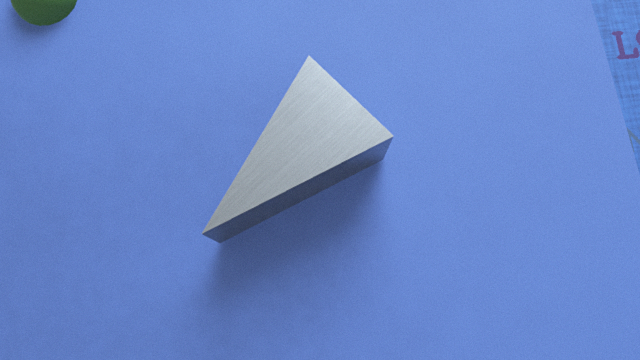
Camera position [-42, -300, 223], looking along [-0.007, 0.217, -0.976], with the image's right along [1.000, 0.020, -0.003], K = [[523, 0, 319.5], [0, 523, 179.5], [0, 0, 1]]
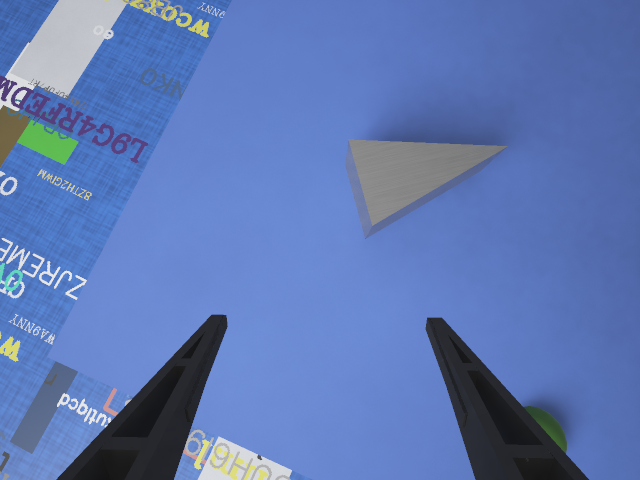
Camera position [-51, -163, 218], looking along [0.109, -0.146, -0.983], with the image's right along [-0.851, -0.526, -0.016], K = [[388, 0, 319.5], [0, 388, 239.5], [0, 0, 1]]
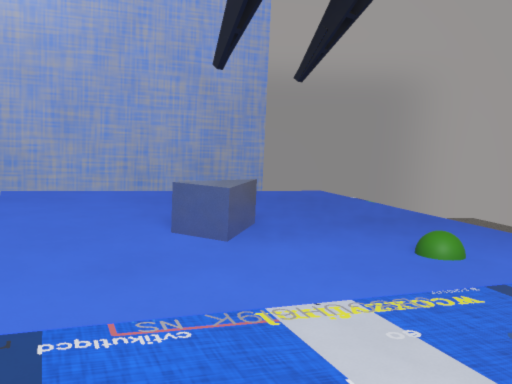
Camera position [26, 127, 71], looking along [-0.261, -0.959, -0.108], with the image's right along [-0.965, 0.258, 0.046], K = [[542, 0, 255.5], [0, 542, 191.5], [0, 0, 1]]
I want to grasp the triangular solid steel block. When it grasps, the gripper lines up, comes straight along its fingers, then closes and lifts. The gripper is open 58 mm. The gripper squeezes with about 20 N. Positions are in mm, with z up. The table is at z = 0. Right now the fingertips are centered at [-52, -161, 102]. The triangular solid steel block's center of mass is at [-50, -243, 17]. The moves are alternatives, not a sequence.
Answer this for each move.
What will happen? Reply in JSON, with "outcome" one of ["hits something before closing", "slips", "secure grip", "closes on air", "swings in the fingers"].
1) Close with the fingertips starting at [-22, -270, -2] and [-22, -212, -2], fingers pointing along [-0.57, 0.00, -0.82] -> {"outcome": "hits something before closing"}
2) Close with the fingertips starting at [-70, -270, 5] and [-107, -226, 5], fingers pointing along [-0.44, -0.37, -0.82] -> {"outcome": "hits something before closing"}
